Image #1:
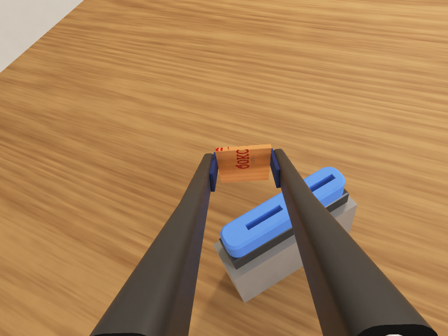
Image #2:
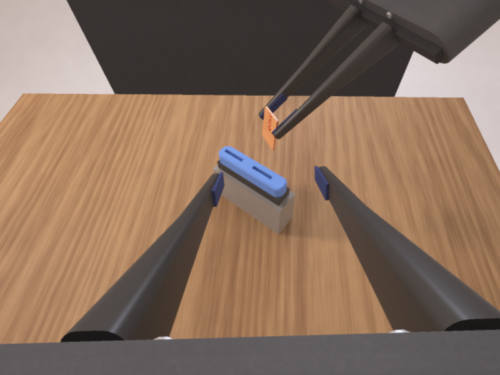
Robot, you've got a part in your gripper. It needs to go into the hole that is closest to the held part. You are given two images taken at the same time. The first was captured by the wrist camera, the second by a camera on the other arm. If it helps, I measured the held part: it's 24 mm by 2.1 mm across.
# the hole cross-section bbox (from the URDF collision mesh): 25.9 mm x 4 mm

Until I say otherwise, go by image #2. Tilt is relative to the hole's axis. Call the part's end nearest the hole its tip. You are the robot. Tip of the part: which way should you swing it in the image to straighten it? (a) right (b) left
a
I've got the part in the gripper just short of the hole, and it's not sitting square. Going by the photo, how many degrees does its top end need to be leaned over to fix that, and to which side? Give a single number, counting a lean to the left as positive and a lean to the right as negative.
6°
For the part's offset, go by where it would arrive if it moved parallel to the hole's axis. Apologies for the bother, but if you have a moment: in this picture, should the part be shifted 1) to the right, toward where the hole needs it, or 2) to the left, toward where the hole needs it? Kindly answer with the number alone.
2
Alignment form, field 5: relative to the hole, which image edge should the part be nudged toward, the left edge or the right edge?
Left edge
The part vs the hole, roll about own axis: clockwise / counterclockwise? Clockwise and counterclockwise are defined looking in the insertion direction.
Clockwise
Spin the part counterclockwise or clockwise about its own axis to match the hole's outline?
Counterclockwise
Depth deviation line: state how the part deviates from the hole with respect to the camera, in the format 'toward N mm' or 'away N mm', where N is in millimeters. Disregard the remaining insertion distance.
toward 4 mm
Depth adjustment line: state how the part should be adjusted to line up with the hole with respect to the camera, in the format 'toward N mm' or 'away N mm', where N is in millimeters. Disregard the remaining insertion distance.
away 4 mm
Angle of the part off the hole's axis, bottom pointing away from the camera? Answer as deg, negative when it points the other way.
-8
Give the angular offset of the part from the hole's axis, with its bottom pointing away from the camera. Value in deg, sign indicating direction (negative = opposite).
-8
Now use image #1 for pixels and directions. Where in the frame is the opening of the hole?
(263, 217)
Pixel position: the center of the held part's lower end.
(244, 179)
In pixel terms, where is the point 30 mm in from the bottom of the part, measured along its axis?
(243, 150)
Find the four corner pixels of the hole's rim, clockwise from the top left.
(244, 225), (279, 204), (282, 209), (248, 229)
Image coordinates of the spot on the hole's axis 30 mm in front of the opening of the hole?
(259, 192)
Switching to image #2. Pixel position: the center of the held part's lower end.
(268, 142)
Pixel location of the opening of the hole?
(262, 172)
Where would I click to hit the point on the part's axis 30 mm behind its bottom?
(271, 115)
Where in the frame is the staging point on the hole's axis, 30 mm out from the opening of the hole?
(261, 154)
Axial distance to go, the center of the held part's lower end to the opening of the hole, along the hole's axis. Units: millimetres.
51 mm
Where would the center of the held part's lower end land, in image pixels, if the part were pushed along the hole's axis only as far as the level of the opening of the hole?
(268, 174)
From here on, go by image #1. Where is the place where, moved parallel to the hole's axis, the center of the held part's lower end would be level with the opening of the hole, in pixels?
(255, 224)
